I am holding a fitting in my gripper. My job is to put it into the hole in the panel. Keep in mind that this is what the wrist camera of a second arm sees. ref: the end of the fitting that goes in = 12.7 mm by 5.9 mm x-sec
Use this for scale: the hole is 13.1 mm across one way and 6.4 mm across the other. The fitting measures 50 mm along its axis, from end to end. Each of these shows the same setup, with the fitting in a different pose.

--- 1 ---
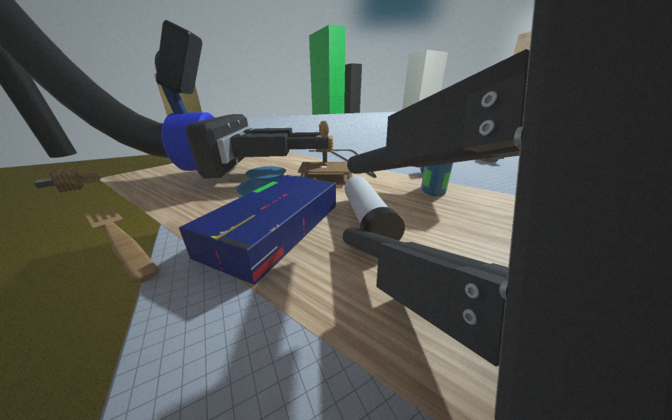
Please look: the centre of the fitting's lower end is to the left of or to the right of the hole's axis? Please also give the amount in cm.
Right, 0.13 cm
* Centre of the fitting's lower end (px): (325, 161)
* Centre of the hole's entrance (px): (324, 166)
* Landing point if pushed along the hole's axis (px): (325, 163)

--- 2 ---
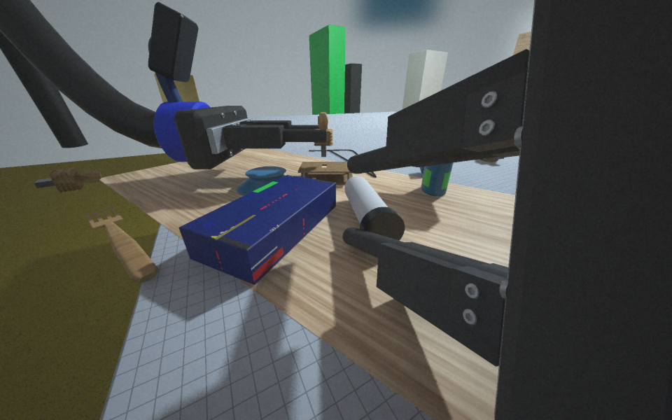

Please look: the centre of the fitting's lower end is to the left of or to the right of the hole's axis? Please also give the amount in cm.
0.00 cm
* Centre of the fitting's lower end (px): (323, 156)
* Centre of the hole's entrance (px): (324, 166)
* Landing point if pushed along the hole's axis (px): (324, 166)

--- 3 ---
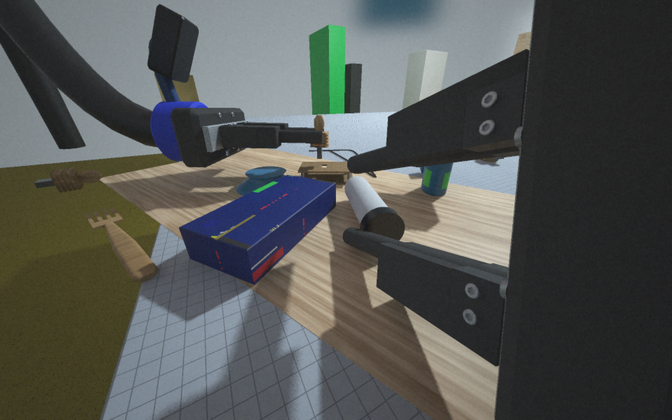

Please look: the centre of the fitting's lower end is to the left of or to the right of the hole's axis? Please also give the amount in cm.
Left, 0.53 cm
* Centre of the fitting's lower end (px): (319, 157)
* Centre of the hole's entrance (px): (324, 166)
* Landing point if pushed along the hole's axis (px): (320, 165)

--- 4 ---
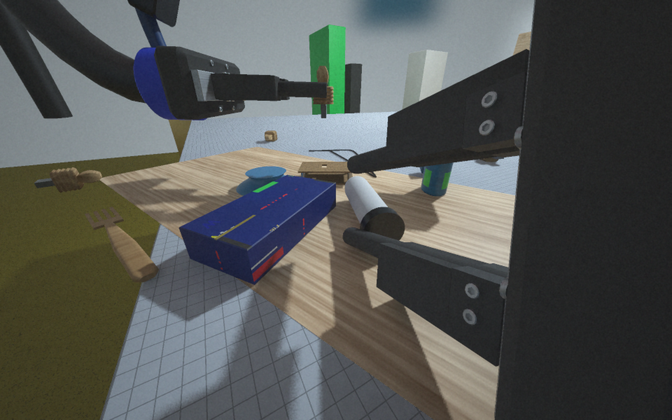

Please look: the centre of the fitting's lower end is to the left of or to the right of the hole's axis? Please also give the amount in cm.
Right, 0.09 cm
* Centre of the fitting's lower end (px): (323, 117)
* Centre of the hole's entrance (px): (324, 166)
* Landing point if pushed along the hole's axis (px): (324, 166)

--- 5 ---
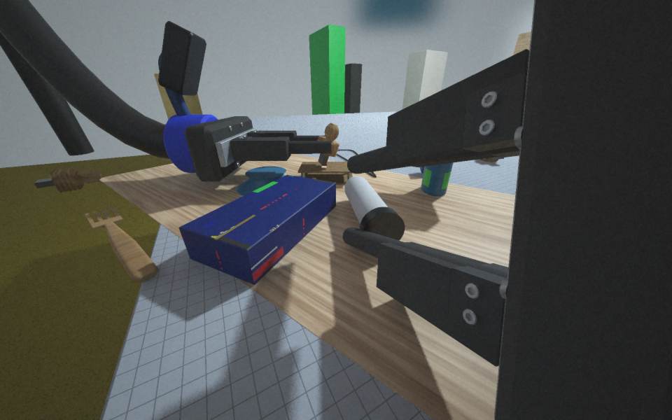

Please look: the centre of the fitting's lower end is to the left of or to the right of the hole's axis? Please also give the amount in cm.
Left, 0.29 cm
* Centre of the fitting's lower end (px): (321, 163)
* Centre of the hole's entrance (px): (324, 166)
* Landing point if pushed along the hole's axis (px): (321, 166)

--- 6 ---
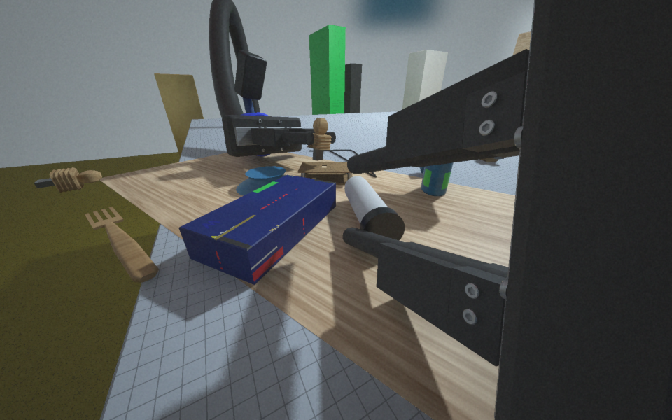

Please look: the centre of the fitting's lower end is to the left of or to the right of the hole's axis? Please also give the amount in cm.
Left, 0.80 cm
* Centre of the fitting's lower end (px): (317, 159)
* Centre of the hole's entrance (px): (324, 166)
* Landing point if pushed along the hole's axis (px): (317, 165)

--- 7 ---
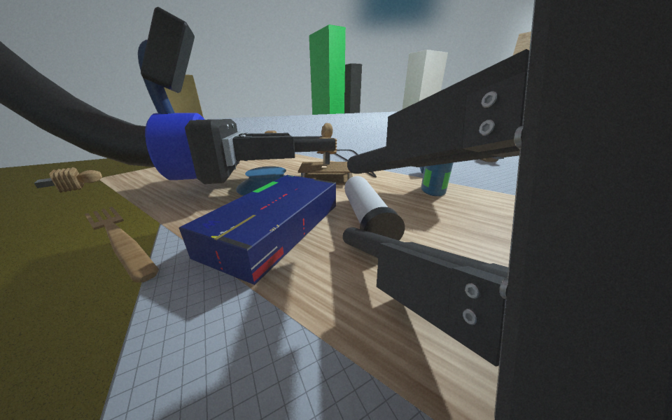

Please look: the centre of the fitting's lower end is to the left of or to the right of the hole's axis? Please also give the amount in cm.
Right, 0.27 cm
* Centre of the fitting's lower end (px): (326, 164)
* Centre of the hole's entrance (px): (324, 166)
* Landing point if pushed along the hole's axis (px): (326, 166)

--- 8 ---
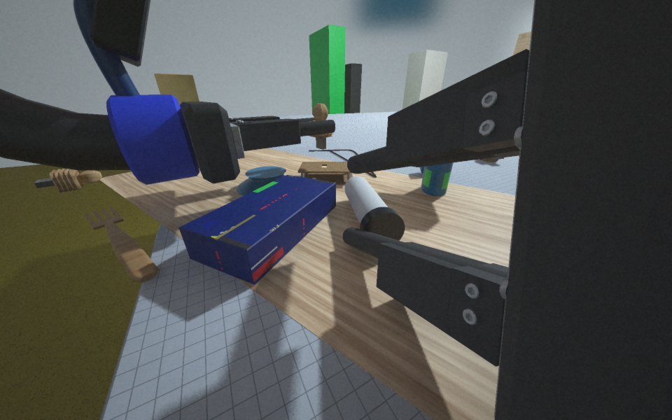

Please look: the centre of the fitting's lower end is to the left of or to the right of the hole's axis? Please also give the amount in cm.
Left, 0.34 cm
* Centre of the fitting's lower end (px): (321, 148)
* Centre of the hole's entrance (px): (324, 166)
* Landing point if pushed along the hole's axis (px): (321, 165)
